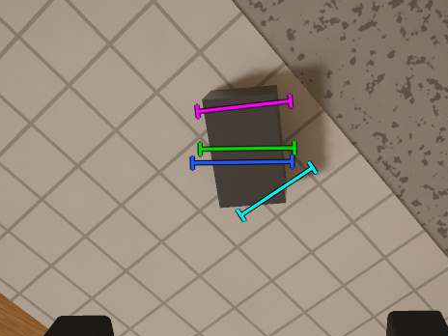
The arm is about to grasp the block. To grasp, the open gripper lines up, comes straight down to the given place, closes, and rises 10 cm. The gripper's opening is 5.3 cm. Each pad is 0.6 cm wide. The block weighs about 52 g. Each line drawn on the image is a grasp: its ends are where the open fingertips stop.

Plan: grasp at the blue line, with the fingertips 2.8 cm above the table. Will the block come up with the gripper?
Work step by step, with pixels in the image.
Open fingertips: [192, 162] and [292, 161]
Way in: clear.
Between the pads: nothing. They close 0.3 cm short of it.
Answer: No
